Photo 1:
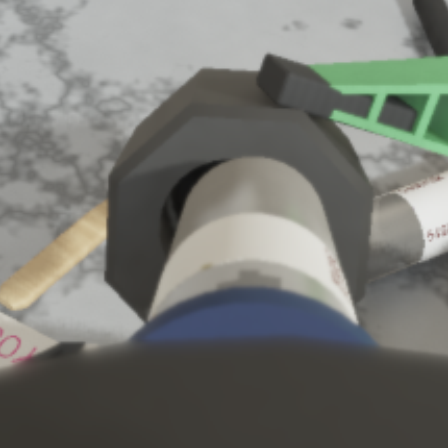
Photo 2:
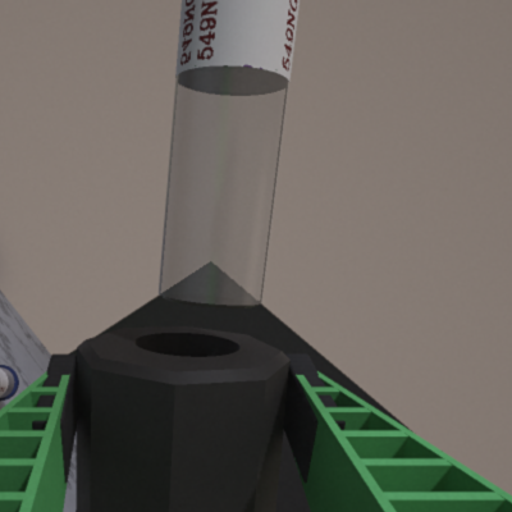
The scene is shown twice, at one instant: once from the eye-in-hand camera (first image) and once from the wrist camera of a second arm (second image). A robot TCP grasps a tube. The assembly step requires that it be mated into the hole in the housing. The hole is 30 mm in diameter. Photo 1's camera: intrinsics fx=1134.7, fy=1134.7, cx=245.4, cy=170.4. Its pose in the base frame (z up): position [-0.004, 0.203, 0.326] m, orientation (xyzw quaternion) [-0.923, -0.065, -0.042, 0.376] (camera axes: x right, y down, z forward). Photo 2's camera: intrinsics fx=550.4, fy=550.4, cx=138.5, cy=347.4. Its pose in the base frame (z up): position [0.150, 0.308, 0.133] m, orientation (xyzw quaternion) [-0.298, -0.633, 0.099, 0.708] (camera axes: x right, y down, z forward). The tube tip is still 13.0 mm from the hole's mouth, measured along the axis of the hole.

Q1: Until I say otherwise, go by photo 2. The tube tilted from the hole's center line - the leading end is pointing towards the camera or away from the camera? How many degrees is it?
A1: 1.4° towards

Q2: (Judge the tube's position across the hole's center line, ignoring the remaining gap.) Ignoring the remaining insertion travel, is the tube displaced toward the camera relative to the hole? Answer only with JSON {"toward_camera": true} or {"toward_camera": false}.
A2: {"toward_camera": true}

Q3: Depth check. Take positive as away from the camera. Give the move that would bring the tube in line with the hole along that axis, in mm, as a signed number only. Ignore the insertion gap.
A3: +2

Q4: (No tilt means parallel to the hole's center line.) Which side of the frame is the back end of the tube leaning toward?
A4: Right

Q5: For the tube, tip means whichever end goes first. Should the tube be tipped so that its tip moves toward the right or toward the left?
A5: Its tip should move toward the right.

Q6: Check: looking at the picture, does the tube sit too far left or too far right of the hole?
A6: Too far right
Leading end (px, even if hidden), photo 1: (253, 227)
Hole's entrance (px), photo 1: (230, 229)
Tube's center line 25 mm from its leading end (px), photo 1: (253, 257)
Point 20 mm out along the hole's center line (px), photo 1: (229, 256)
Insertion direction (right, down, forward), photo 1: [0.00, -0.21, 0.98]
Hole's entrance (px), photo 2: (187, 343)
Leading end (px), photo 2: (209, 300)
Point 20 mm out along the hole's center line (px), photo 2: (190, 273)
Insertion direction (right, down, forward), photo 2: [-0.03, 0.97, 0.24]
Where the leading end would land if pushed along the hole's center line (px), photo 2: (206, 346)
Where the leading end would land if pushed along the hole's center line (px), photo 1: (253, 211)
